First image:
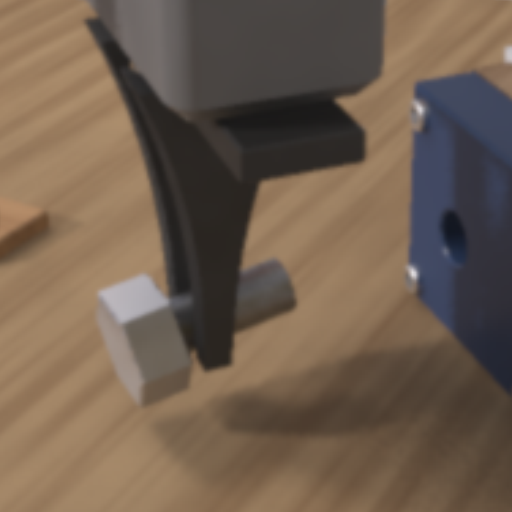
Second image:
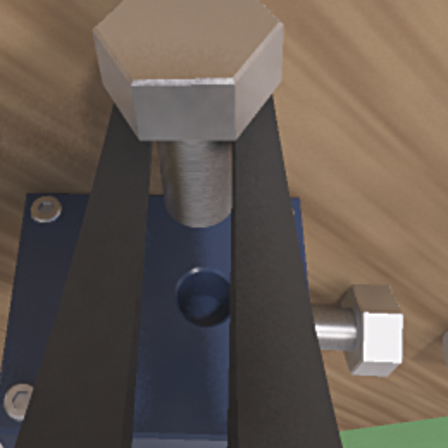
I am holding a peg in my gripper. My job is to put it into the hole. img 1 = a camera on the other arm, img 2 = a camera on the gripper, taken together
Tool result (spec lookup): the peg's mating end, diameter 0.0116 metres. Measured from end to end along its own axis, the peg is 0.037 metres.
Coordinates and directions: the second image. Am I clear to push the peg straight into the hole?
Not yet. Tilt the peg's tail end 5 degrees right and 8 degrees closer to the camera, pivoting on its tip. Shift the peg 2.5 mm right. Then guide it straight in.
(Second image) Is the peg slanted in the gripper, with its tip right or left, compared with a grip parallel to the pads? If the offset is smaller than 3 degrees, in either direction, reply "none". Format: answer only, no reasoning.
right
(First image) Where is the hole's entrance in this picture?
(452, 238)
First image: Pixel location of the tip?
(283, 284)
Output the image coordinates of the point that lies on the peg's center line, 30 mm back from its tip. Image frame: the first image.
(149, 338)
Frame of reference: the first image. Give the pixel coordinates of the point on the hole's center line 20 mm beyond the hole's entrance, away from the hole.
(369, 256)
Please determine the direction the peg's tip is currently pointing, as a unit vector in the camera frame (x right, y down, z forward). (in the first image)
[0.87, -0.36, 0.34]
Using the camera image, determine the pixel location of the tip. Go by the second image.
(199, 198)
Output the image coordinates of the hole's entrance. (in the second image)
(205, 296)
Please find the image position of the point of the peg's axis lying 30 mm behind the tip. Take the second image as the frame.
(189, 62)
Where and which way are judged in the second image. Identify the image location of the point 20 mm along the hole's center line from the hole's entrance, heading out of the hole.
(209, 255)
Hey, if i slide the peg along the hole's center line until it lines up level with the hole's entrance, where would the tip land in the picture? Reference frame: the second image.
(193, 294)
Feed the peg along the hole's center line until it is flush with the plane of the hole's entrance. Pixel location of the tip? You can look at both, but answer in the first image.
(458, 245)
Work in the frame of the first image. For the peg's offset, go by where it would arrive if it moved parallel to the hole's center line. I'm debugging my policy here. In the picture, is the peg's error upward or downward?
Downward
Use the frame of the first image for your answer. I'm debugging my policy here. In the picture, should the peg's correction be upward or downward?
Upward
